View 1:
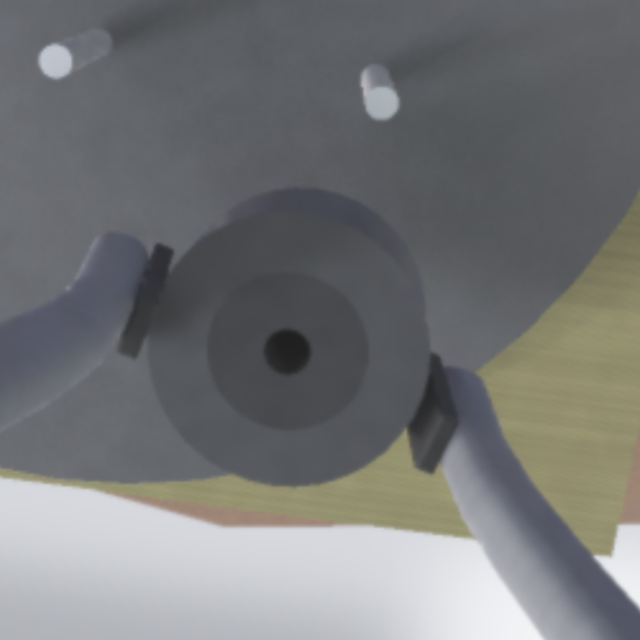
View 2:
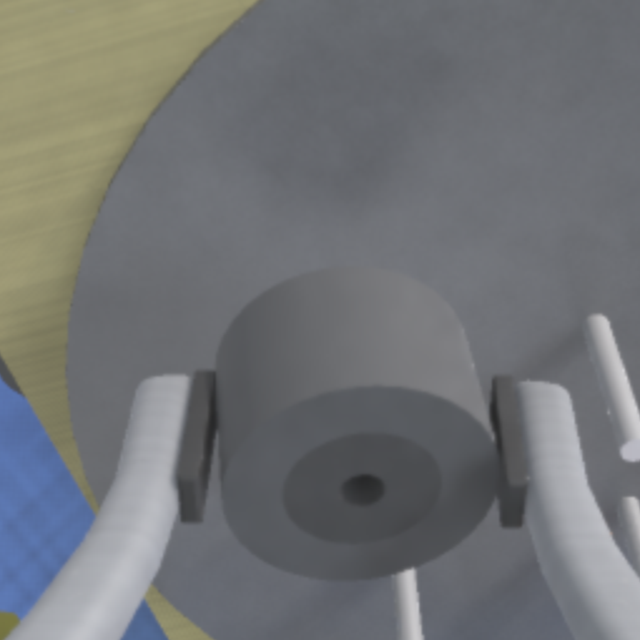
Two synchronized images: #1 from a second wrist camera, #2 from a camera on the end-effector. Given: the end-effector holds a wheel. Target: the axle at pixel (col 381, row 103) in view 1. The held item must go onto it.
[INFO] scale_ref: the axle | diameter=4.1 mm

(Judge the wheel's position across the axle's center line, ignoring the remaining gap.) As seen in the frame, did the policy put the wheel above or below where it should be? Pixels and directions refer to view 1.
Below
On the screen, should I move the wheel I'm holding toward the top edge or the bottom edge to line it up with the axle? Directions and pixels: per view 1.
top
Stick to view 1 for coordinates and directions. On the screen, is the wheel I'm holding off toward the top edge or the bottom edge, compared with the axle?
bottom
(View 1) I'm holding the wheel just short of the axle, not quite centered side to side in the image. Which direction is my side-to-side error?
Leftward.
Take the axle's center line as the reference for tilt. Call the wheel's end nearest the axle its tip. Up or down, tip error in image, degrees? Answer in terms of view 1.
Down 4°
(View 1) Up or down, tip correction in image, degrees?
Up 4°
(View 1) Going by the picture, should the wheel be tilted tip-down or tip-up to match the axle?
tip-up
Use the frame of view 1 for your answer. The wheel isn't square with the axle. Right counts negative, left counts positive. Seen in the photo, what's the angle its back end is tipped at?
2°
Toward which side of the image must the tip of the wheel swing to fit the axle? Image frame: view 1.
Left
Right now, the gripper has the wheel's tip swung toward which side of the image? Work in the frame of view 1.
Right
